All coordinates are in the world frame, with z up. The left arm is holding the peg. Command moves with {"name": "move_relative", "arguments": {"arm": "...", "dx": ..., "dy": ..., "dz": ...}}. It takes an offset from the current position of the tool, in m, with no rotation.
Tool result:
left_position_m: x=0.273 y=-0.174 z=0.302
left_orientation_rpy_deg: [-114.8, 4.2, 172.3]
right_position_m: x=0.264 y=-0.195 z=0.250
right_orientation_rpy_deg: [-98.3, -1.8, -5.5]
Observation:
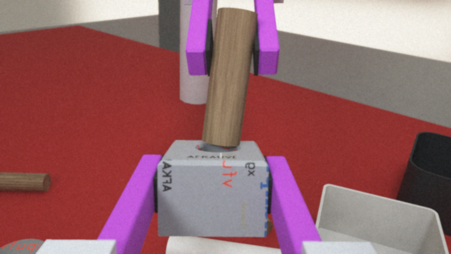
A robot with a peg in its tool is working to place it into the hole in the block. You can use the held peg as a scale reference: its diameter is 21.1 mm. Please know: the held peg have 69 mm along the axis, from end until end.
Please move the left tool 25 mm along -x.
{"name": "move_relative", "arguments": {"arm": "left", "dx": -0.025, "dy": 0.000, "dz": 0.000}}
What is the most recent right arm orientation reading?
[-98.3, -1.8, -5.5]
